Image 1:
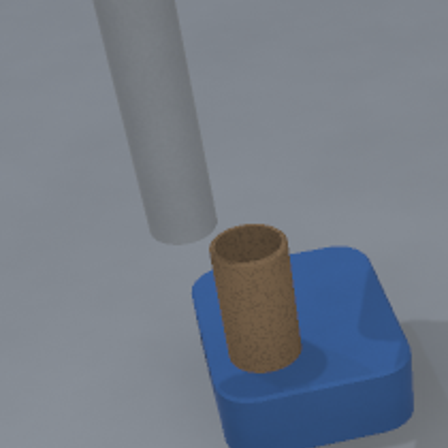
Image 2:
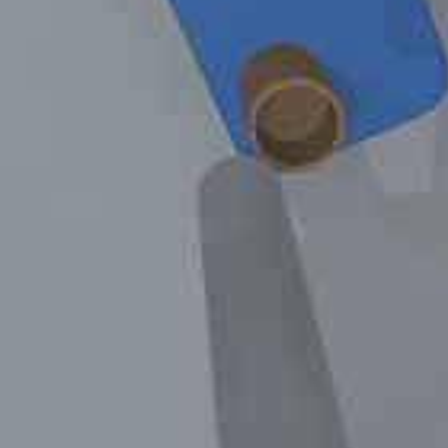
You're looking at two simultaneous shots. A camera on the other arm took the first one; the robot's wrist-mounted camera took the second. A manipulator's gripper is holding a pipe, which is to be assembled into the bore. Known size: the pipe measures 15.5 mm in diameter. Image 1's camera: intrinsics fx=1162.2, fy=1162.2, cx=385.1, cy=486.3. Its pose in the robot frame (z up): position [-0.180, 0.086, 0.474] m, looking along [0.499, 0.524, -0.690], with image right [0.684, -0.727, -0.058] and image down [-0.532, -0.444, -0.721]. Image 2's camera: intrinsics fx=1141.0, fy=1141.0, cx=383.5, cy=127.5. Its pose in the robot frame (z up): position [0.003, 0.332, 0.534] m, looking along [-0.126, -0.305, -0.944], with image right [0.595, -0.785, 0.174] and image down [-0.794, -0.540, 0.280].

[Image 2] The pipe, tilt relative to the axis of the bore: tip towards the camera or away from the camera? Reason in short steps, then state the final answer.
If it were straight, the pipe would be seen about 20° from end-on
It's seen about 24° from end-on
Its back end leans 24 - 20 = 4° away from the camera, so its tip points towards the camera
Answer: Towards
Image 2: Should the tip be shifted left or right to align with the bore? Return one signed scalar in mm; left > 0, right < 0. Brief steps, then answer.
Tip at x=240, y=195, bore at x=296, y=126
Gap along the axis ≈ 10.8 mm
Pushed straight in, it lands at x=237, y=176
Its miss has a component of 70.5 px left
Scale that way ≈ 5.29 px/mm
Offset = 70.5 / 5.29 = 13.3 mm
Answer: -13.3
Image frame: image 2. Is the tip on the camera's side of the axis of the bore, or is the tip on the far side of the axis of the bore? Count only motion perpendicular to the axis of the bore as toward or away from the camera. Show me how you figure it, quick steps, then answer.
Image 2: tip at x=240, y=195, bore at x=296, y=126
Image 1: tip at x=183, y=224, bore at x=248, y=243
Let g be the gap along the axis, d the offset away from image 2's camera, and s the offset to the right in image 2
s ≈ -13.3 mm
In image 2 it looks 8.2 mm out along the axis: 0.3 g + 0.95 d + 0.1 s = 8.2
In image 1 it looks 6.3 mm out along the axis: 0.86 g - 0.52 d - 0.03 s = 6.3
Solving: g = 10.9 mm, d = 6.6 mm
Answer: Far side
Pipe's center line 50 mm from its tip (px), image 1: x=136, y=9
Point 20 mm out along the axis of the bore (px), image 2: x=308, y=158
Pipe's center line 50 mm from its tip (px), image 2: x=264, y=338
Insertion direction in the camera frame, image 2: [-0.17, -0.28, 0.94]
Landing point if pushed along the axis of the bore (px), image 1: x=191, y=264
